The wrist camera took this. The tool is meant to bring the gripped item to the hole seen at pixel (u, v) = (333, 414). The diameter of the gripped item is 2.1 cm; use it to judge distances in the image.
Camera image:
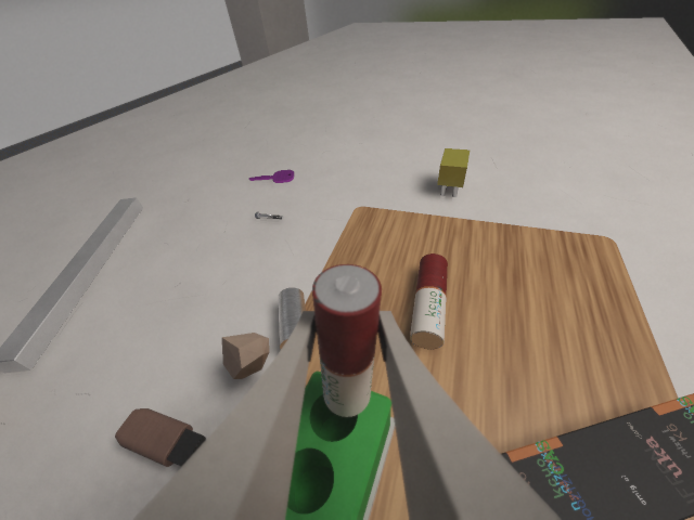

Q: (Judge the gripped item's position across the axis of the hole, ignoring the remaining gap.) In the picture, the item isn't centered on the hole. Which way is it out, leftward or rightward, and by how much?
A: Rightward, 8.1 mm
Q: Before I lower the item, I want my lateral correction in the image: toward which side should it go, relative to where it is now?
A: The left.
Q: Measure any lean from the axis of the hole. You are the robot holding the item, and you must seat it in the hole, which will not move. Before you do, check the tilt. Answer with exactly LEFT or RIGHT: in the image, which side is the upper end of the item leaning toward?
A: RIGHT
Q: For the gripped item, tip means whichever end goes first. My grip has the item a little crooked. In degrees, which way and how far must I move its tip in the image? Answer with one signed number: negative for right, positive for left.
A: -5°
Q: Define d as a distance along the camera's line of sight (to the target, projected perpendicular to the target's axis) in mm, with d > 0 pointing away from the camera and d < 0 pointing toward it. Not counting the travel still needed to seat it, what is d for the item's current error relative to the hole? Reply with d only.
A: 5.5
